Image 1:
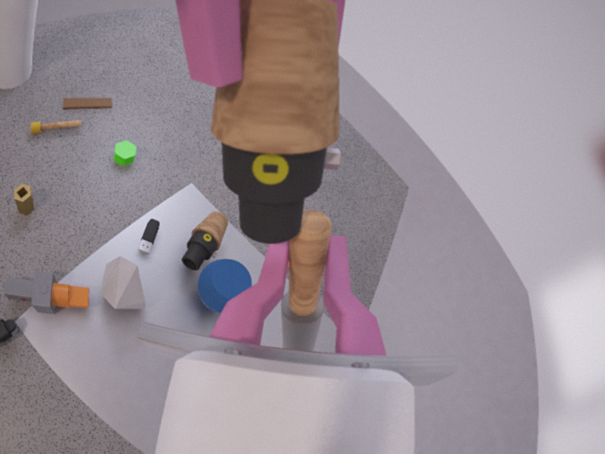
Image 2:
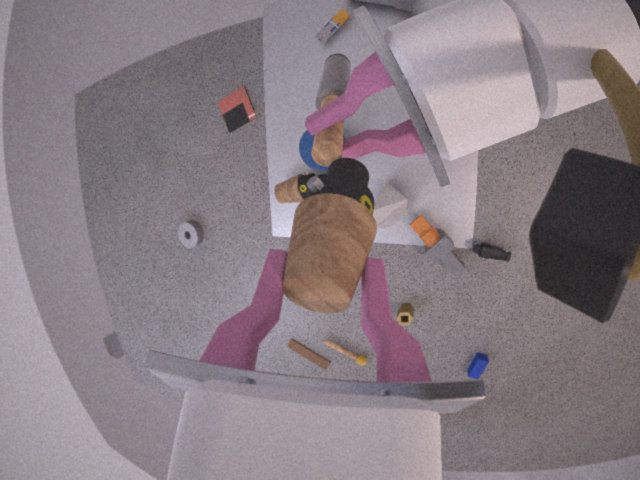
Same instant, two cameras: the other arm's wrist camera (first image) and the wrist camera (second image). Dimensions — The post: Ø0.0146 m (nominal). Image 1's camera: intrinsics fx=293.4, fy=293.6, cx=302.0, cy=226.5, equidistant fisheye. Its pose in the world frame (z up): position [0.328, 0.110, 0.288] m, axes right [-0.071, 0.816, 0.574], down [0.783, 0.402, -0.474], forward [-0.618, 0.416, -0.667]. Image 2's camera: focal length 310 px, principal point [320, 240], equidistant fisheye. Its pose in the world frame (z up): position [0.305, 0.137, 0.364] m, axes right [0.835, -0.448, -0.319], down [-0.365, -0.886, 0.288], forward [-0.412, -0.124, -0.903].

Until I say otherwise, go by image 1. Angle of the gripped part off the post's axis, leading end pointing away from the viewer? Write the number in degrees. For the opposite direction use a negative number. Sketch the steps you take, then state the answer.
If it were straight, the gripped part would be seen about 43° from end-on
It's seen about 50° from end-on
Its tail end leans 50 - 43 = 7° away from the viewer, so its leading end points toward the viewer
Final answer: -7
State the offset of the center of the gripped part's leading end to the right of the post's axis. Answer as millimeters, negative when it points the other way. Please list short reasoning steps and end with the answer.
Leading end at [270, 223], post at [311, 221]
Gap along the axis ≈ 1.6 mm
Pushed straight on, it lands at [270, 226]
Its miss has a component of 40.3 px to the left
Scale that way ≈ 2.94 px/mm
Offset = 40.3 / 2.94 = 13.7 mm
Final answer: -13.7
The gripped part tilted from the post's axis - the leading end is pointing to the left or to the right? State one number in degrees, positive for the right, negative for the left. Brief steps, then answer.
Leading end at [270, 223]
50 mm back along its center line: [279, 68]
If it were straight, that would be at [265, 74]
The difference has a component of 11.8 px to the right
At about 4.2 px/mm, that's 11.8 / 4.2 = 2.8 mm
Its tail end leans asin(2.8 / 50) = 3° that way, so its leading end points to the left
Final answer: -3
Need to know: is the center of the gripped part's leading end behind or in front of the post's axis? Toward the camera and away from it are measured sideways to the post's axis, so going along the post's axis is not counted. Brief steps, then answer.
Image 1: leading end at [270, 223], post at [311, 221]
Image 2: leading end at [348, 174], post at [326, 156]
Let g be the gap along the axis, d the offset away from image 1's camera, and s the offset to the right in image 1
s ≈ -13.7 mm
In image 1 it looks -2.0 mm out along the axis: 0.69 g + 0.72 d + 0.07 s = -2.0
In image 2 it looks 11.5 mm across the axis (right is positive): -0.73 d - 0.68 s = 11.5
Solving: g = 1.6 mm, d = -3.0 mm
Final answer: In front
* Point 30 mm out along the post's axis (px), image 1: [318, 146]
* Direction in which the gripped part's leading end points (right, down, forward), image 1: [-0.10, 0.76, 0.64]
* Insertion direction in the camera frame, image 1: [-0.04, 0.67, 0.74]
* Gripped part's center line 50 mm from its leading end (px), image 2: [326, 256]
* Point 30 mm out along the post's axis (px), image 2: [321, 196]
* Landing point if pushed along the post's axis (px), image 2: [348, 172]
